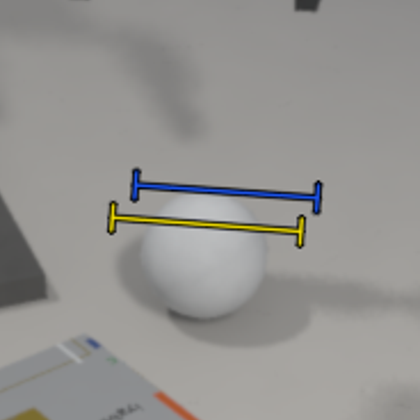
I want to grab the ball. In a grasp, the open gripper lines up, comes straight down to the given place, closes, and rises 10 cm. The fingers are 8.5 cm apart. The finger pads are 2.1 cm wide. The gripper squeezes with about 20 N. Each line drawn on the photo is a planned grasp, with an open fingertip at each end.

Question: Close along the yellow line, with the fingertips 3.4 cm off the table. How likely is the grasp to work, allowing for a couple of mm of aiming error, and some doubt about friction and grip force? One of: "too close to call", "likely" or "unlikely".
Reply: likely
